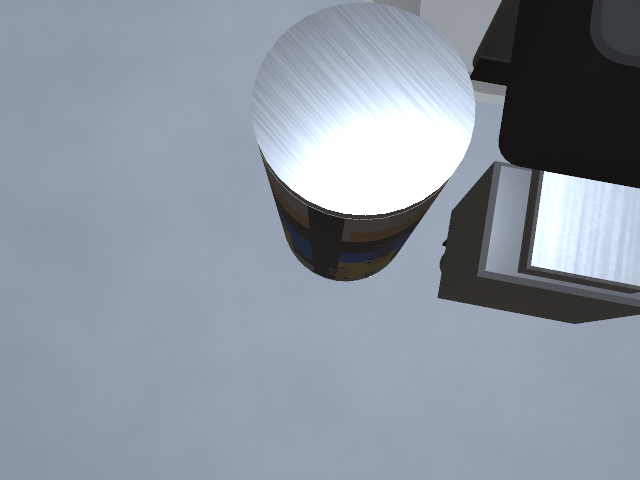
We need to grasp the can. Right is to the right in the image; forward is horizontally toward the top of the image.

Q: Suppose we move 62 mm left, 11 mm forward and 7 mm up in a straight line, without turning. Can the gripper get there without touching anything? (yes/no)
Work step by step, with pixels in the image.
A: Path of the gripper's tip: [487, 165] to [279, 122]
Height above the table: 88 mm to 96 mm
After 10 mm, a finger hits the can at [409, 205].
Answer: no
